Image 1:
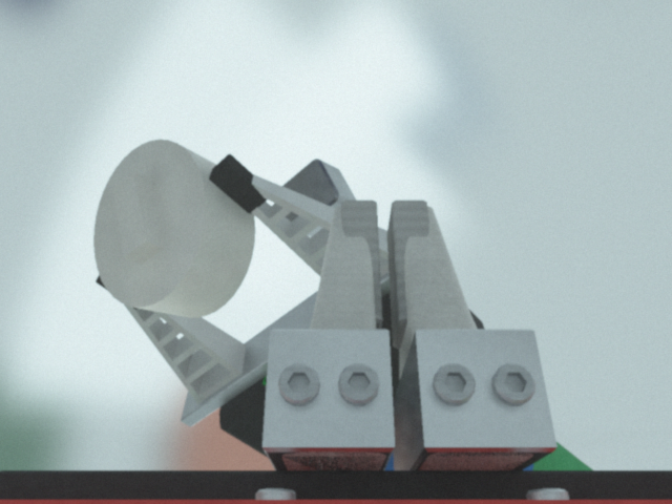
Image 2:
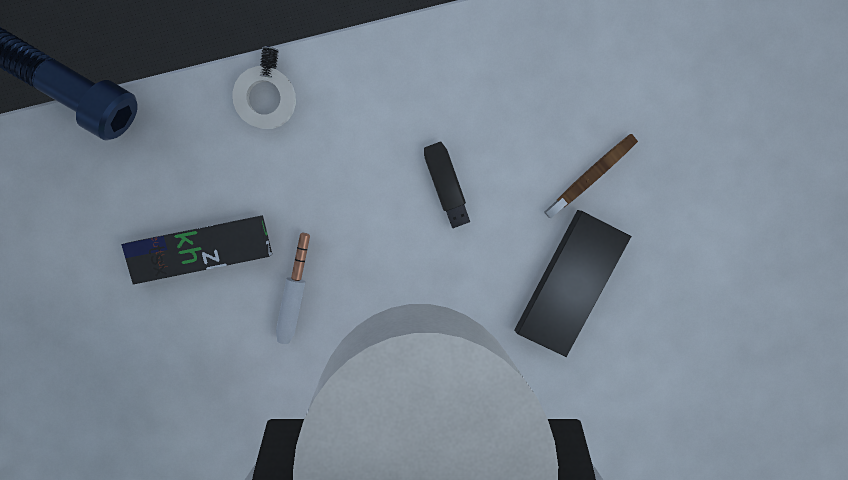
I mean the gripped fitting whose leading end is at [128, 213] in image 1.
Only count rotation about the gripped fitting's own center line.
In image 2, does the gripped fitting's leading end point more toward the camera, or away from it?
Away

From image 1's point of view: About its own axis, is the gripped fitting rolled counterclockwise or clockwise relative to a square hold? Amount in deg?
5° clockwise

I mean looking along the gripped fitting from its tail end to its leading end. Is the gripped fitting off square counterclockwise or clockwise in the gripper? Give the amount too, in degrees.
5° counterclockwise
